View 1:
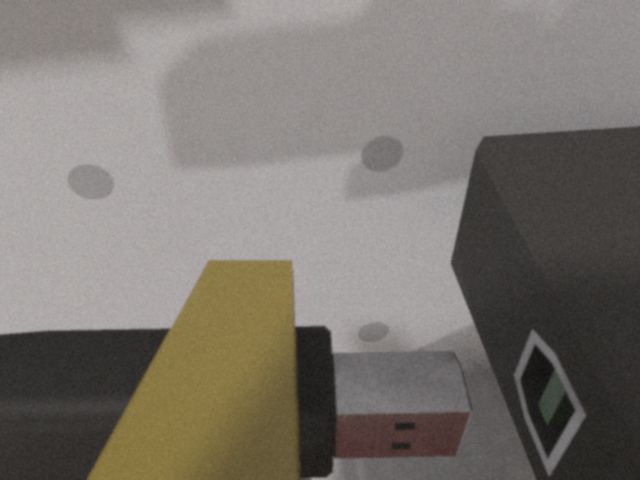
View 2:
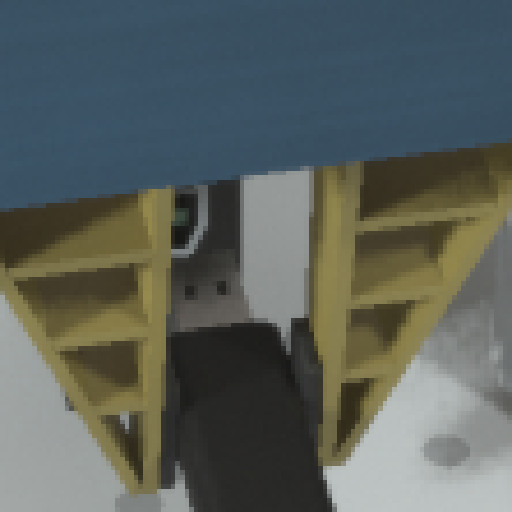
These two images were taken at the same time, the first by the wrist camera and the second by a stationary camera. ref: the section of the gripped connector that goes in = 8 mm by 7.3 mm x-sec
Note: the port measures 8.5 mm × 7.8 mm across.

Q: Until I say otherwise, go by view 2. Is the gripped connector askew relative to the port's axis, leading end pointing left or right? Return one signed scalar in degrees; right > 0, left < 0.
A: 1

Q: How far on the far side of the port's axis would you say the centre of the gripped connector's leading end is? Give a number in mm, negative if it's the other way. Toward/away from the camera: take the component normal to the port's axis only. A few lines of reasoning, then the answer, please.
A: View 2: leading end at (194, 276), port at (160, 224)
View 1: leading end at (457, 399), port at (543, 397)
Let g be the gap along the axis, d the offset away from view 2's camera, and s the offset to the right in view 2
s ≈ 1.9 mm
In view 2 it looks 6.6 mm out along the axis: 0.66 g + 0.75 d = 6.6
In view 1 it looks 7.7 mm out along the axis: 0.91 g + 0.28 d + 0.3 s = 7.7
Solving: g = 7.0 mm, d = 2.6 mm
Answer: 2.6

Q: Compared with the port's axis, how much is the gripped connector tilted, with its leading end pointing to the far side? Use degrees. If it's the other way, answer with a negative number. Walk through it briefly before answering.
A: If it were straight, the gripped connector would be seen about 42° from end-on
It's seen about 48° from end-on
Its tail end leans 48 - 42 = 6° to the far side, so its leading end points to the near side
Answer: -6
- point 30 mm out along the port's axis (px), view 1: (210, 432)
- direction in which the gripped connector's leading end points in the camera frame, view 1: [1.00, -0.01, 0.02]
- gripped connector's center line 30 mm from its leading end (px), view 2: (254, 481)
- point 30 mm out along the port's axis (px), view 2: (217, 406)
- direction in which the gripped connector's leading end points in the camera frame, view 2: [-0.21, -0.67, 0.71]
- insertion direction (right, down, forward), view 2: [-0.21, -0.60, 0.77]
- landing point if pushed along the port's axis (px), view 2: (181, 235)
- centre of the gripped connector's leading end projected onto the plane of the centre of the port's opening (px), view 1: (528, 392)

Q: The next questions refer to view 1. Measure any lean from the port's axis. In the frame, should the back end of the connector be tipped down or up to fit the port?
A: down

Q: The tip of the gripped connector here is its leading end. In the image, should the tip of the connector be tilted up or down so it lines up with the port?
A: up

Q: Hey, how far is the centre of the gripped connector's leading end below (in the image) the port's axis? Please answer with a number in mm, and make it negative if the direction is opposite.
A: -0.6
